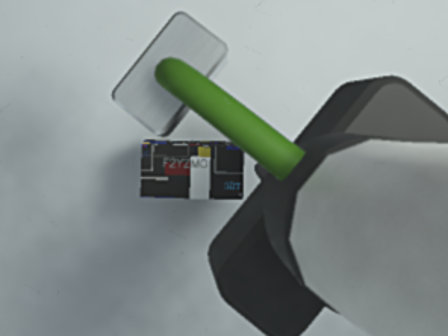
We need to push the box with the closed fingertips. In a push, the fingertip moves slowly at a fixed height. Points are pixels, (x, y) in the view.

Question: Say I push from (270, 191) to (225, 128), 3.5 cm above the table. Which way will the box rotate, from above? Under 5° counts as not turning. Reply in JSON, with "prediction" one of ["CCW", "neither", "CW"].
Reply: {"prediction": "CCW"}
